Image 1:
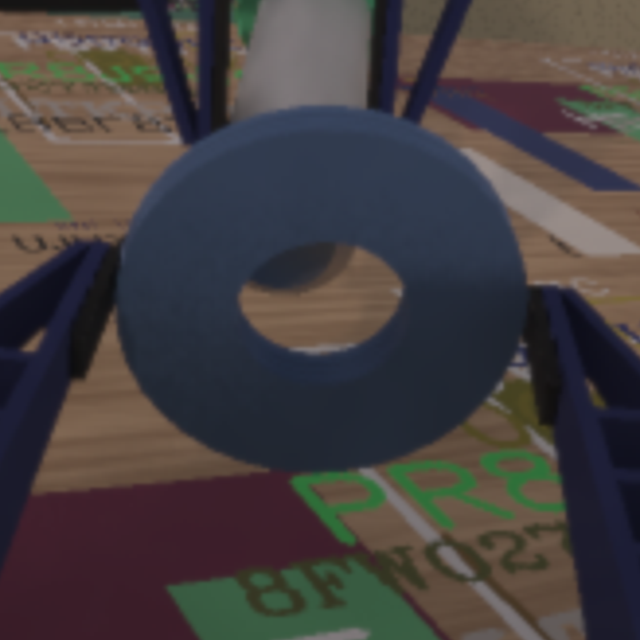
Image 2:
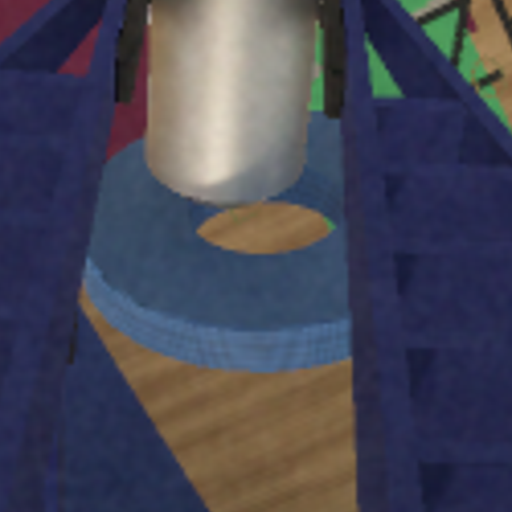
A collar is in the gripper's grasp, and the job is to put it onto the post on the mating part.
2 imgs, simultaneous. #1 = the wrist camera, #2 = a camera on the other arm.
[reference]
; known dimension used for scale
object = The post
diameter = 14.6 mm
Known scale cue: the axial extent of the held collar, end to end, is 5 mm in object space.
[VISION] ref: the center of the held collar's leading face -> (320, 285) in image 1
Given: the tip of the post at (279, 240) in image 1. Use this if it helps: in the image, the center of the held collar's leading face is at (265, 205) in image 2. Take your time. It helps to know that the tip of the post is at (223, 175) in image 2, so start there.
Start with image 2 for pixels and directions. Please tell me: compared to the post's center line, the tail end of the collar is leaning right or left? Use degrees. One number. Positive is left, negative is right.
-6
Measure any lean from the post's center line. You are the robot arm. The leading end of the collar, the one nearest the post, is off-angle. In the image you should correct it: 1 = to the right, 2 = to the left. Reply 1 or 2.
1
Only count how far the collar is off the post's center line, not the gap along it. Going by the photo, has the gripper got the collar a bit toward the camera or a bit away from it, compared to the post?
A bit away from the camera, 2 mm.
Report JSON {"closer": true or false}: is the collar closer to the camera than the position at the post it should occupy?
{"closer": false}
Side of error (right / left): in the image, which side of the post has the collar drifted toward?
Right
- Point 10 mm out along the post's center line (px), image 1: (269, 299)
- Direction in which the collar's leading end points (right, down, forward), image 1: [-0.05, -0.48, 0.88]
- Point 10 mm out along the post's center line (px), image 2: (217, 260)
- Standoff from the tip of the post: 4 mm
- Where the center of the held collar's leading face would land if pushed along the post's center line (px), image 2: (268, 167)
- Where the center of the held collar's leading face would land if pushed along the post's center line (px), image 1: (322, 259)
